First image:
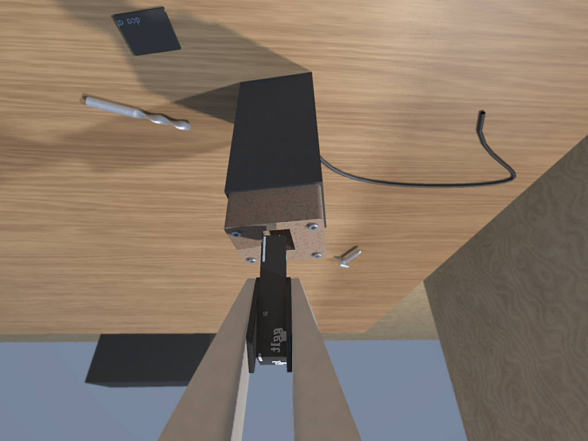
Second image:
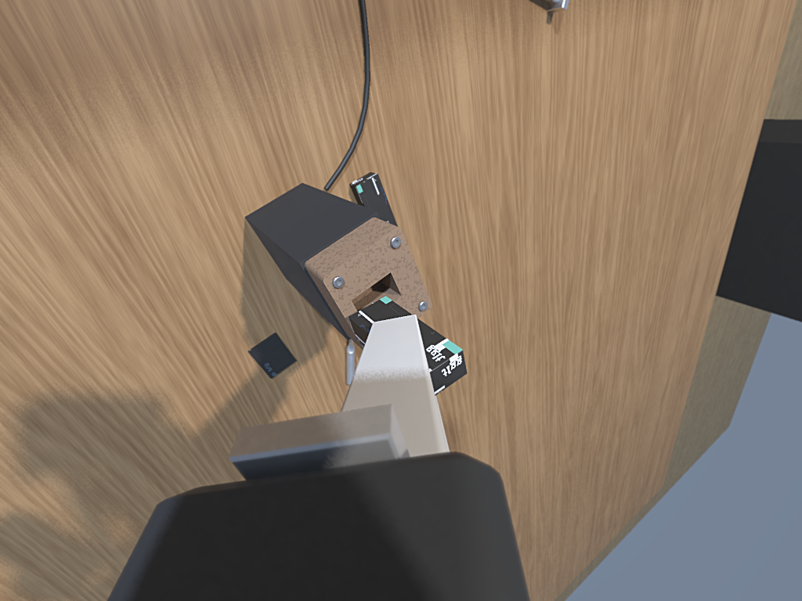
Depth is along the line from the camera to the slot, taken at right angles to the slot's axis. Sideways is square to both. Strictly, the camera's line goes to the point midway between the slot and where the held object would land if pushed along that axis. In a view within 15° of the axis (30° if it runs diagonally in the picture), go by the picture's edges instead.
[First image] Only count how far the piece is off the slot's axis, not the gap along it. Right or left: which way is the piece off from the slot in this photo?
It's off to the left.

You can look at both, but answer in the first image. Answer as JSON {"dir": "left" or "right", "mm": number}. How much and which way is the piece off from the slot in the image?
{"dir": "left", "mm": 2}

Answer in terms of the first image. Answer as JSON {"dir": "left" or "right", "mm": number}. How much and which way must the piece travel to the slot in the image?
{"dir": "right", "mm": 2}

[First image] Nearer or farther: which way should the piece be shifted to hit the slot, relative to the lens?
Farther

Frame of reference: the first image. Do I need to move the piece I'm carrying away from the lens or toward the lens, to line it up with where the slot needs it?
I need to move it away from the lens.

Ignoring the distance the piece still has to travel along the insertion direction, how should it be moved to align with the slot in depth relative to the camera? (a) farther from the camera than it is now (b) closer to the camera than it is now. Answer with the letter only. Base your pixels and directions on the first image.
a

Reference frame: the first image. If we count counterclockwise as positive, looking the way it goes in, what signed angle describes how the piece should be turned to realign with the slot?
9°

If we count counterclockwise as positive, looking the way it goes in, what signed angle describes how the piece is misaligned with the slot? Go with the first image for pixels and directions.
-9°
